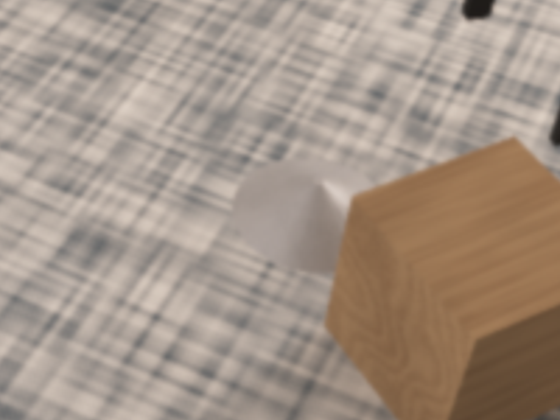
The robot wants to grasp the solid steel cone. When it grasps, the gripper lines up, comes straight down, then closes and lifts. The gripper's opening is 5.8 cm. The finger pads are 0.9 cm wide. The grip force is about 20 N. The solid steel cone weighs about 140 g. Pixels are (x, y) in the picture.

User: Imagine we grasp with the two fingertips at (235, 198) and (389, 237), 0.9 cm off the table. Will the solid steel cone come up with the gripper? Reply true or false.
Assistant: false
